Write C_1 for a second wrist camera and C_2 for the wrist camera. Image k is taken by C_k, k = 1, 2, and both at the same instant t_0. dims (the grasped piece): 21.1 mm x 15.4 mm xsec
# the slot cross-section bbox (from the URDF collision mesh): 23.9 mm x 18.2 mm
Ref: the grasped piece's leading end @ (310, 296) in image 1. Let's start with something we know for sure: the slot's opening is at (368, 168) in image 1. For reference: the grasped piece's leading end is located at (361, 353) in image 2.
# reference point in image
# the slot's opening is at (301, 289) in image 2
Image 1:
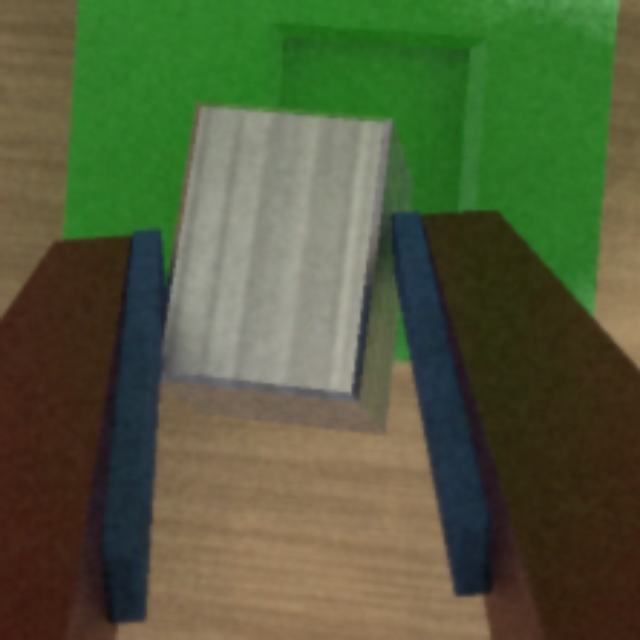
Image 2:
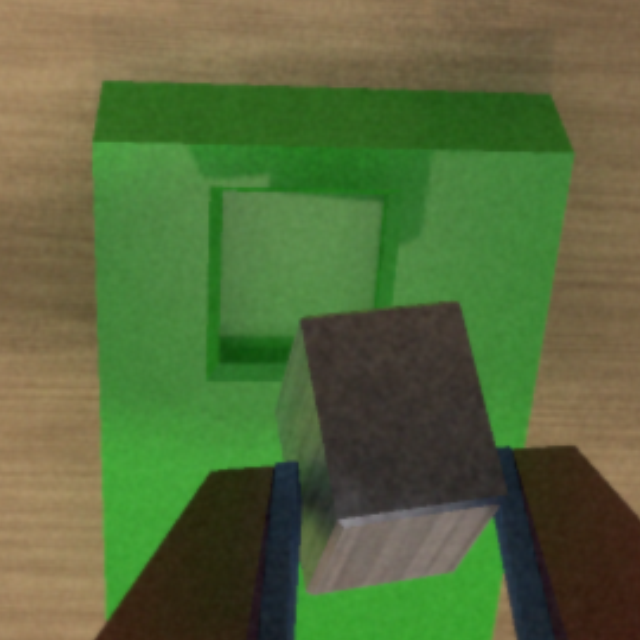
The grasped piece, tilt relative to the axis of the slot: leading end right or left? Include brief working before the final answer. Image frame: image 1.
Leading end at (310, 296)
20 mm back along its center line: (273, 244)
If it were straight, that would be at (306, 377)
The difference has a component of 33.5 px left
At about 13.53 px/mm, that's 33.5 / 13.53 = 2.5 mm
Its back end leans asin(2.5 / 20) = 7° that way, so its leading end points right
Answer: Right
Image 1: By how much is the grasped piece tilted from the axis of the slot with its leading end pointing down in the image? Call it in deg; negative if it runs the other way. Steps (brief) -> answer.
Leading end at (310, 296)
20 mm back along its center line: (273, 244)
If it were straight, that would be at (306, 377)
The difference has a component of 123.0 px up in the image
At about 13.36 px/mm, that's 123.0 / 13.36 = 9.2 mm
Its back end leans asin(9.2 / 20) = 27° that way, so its leading end points down in the image
Answer: 27
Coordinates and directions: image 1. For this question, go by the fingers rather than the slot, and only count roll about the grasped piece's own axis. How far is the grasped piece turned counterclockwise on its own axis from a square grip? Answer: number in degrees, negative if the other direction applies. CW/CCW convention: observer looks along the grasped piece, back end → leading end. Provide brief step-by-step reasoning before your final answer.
Across its leading end, its midline runs from (229, 288) to (393, 305)
Square in the fingers, that would run from (228, 305) to (393, 288)
So it's rolled about 12° clockwise
Answer: -12
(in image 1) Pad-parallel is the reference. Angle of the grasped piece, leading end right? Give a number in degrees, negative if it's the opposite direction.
8
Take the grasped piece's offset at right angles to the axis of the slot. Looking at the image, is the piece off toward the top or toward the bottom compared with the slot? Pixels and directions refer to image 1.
It's off toward the bottom of the image.
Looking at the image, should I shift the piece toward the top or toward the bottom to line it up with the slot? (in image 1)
Shift it toward the top of the image.
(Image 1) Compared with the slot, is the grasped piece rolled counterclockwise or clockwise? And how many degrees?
Clockwise, 1 degree
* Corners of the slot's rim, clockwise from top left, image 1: (283, 38), (471, 51), (453, 296), (266, 283)
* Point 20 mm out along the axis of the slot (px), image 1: (372, 219)
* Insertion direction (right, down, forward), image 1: [0.01, -0.05, 1.00]
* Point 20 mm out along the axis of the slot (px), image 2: (309, 404)
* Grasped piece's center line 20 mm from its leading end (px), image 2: (402, 550)
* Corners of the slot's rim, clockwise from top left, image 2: (223, 198), (389, 201), (373, 371), (218, 371)
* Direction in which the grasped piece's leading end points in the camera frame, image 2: [-0.21, -0.84, 0.50]
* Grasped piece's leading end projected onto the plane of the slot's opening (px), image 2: (347, 239)
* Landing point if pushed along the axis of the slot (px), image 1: (314, 234)
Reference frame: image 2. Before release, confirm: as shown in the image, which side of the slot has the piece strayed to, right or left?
Right
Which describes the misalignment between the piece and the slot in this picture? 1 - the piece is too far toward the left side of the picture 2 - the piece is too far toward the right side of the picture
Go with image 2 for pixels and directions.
2
